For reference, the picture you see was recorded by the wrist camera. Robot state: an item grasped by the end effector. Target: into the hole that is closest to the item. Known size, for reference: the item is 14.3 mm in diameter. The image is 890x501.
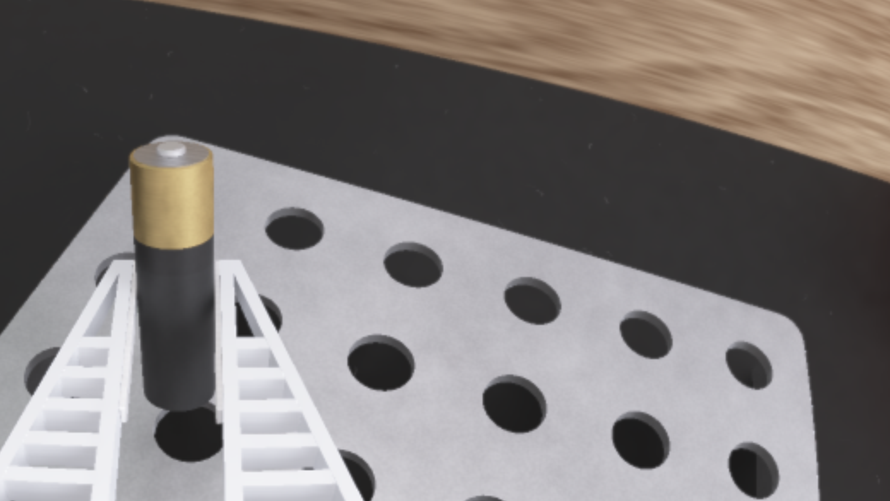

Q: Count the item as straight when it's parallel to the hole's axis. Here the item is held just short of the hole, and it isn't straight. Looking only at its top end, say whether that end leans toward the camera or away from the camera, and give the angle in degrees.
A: Away from the camera, 20.1°
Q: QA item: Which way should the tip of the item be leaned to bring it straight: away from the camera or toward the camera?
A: The tip should be leaned 20.1° away from the camera.
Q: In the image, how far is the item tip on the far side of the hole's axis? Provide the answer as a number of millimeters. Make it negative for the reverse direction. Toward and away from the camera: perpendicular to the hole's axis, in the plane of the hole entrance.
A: 3.4
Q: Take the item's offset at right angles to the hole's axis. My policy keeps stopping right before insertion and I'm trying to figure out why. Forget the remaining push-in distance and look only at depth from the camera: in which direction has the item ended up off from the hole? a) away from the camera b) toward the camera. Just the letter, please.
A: a
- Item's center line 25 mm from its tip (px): (175, 282)
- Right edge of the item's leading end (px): (215, 389)
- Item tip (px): (179, 390)
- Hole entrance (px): (191, 429)
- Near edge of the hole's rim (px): (192, 462)
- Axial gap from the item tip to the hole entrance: 10.2 mm
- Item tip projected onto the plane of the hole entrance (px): (180, 415)
